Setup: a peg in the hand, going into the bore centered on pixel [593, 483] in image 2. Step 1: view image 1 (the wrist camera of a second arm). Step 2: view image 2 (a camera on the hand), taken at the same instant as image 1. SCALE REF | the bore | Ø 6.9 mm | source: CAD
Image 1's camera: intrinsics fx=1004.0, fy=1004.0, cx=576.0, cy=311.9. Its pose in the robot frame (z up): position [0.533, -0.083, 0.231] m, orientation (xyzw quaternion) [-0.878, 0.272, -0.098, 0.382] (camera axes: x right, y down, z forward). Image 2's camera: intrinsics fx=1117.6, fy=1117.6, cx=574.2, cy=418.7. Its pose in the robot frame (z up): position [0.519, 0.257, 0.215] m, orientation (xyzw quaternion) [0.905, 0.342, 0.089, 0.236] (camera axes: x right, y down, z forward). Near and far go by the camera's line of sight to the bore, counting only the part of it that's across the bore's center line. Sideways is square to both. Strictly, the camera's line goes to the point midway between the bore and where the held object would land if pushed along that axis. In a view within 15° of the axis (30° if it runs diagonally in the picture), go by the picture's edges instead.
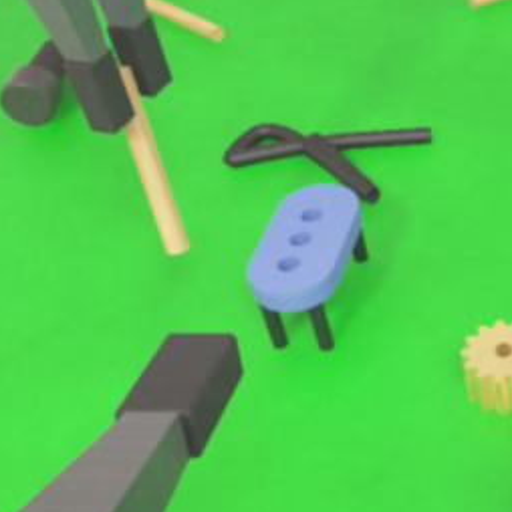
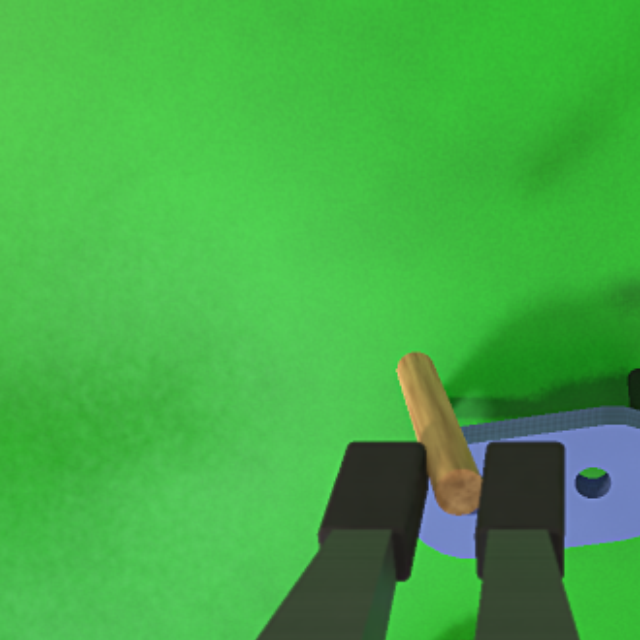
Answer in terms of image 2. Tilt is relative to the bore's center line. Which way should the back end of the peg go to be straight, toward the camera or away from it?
Away from the camera, by 11°.
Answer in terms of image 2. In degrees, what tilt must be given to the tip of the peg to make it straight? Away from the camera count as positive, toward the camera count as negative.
-11°
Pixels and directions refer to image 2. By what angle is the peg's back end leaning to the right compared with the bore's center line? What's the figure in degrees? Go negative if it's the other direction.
12
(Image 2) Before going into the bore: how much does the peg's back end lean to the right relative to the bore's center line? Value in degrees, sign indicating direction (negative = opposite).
12
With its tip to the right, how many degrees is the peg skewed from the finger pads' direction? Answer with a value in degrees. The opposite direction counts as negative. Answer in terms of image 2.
-14
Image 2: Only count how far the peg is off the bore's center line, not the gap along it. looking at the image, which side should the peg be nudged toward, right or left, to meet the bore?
right
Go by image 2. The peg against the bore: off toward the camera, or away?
toward the camera
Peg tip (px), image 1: (178, 249)
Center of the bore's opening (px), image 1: (311, 215)
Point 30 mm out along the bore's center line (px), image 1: (289, 134)
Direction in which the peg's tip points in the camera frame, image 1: [0.13, 0.88, 0.47]
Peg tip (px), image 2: (415, 369)
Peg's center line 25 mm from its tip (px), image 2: (433, 418)
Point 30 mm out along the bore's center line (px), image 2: (595, 581)
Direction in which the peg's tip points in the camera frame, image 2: [-0.23, -0.33, 0.91]
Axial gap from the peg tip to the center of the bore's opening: 6.2 mm
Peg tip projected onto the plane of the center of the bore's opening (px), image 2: (420, 353)
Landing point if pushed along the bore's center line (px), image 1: (184, 265)
